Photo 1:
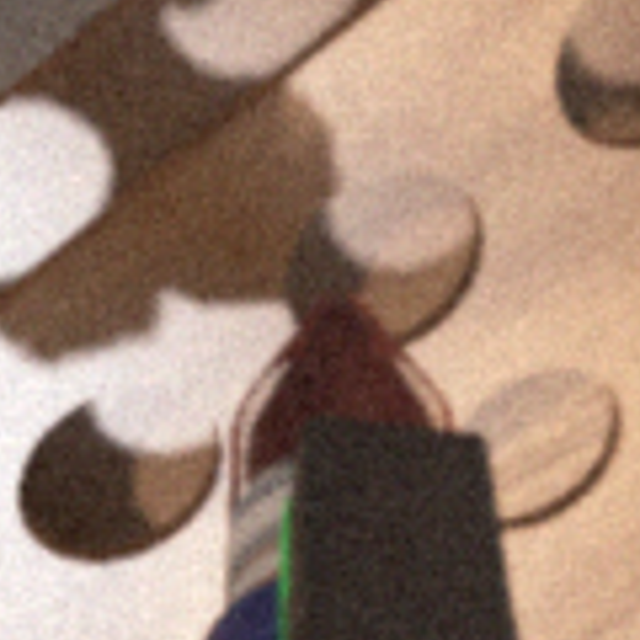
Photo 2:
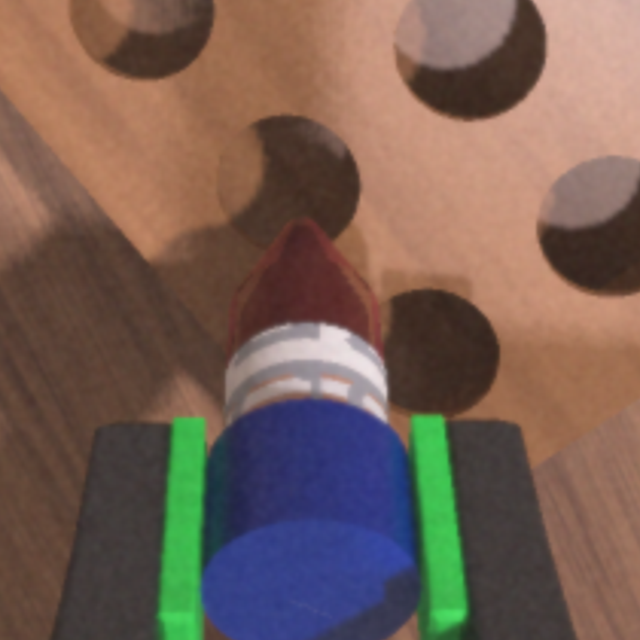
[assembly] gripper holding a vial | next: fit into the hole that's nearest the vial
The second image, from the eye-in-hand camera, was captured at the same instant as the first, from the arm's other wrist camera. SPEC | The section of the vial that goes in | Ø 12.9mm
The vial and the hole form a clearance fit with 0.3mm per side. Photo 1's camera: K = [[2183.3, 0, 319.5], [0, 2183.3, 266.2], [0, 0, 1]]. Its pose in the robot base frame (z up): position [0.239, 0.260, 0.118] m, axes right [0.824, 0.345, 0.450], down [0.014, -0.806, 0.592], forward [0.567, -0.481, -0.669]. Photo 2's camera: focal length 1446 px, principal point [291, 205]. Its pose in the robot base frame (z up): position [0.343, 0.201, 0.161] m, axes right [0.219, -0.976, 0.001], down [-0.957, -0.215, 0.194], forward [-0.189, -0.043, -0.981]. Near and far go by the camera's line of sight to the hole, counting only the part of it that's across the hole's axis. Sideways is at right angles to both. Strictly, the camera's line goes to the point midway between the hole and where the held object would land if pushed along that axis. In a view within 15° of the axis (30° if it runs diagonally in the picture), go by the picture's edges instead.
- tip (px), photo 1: [339, 310]
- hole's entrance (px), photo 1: [385, 266]
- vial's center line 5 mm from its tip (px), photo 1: [341, 363]
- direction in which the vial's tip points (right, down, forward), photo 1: [-0.01, -0.61, 0.79]
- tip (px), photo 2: [301, 231]
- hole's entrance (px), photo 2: [287, 185]
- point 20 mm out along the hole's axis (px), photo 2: [256, 255]
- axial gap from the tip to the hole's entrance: 2.0 mm
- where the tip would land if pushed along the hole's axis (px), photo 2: [304, 224]
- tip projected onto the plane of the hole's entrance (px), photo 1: [327, 293]
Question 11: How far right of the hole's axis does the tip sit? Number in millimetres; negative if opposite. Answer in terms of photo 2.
+2.8
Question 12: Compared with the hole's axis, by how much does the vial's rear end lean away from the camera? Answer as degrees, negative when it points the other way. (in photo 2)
+17
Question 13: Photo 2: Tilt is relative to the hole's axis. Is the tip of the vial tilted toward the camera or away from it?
toward
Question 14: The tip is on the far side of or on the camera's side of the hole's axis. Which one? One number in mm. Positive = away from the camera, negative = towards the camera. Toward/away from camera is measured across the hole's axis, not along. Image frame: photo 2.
+2.9
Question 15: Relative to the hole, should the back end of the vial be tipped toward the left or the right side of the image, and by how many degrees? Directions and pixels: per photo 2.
Toward the left side, 14 degrees
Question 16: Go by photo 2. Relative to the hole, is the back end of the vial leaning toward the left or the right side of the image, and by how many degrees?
Toward the right side, 14 degrees
